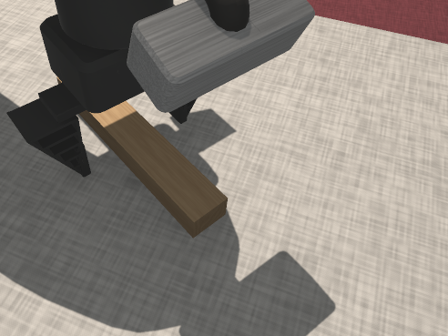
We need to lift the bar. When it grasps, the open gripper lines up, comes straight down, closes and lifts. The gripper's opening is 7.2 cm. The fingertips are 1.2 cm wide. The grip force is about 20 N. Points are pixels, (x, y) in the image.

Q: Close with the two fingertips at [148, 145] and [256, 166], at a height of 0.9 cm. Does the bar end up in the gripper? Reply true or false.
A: false
